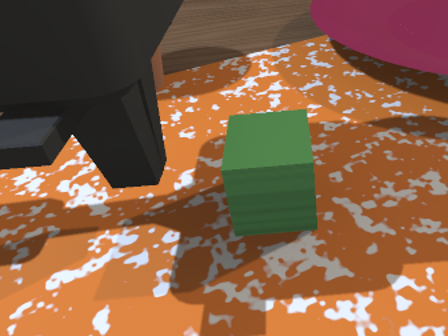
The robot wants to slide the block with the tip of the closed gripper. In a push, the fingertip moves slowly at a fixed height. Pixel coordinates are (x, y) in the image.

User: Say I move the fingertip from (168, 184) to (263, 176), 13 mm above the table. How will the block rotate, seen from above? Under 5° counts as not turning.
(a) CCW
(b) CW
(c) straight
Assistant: c
